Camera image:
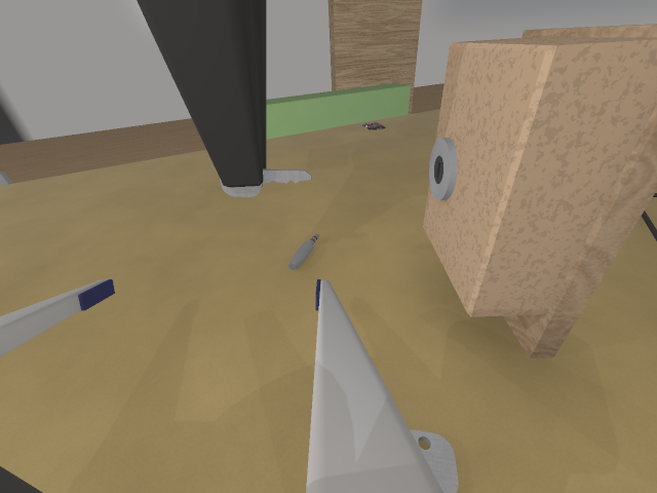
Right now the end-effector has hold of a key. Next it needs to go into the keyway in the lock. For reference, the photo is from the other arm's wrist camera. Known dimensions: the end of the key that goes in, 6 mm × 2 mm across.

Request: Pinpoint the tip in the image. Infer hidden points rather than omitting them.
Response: [311, 176]
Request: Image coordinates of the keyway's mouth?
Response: [438, 169]
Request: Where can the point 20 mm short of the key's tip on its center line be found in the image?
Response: [266, 176]
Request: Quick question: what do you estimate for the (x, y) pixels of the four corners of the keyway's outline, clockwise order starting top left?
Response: [438, 161], [440, 163], [438, 178], [436, 176]
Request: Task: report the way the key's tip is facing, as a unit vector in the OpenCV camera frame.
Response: [1.00, 0.01, 0.00]
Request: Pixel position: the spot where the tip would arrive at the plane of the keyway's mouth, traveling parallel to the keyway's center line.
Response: [436, 170]
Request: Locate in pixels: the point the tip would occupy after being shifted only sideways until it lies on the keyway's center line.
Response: [310, 176]
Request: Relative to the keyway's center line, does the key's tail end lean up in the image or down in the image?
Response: up
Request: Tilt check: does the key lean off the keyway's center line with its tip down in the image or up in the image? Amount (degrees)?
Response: down, 3°
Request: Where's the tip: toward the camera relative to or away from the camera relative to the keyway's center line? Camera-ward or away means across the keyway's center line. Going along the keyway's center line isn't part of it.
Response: away
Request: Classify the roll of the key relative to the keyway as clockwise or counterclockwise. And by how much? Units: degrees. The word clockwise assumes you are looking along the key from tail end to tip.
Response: Hard to tell from this view: somewhere between 19° clockwise and 16° counterclockwise. I'd look again from closer, or from another side.
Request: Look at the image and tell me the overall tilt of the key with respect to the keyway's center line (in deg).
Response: 3°
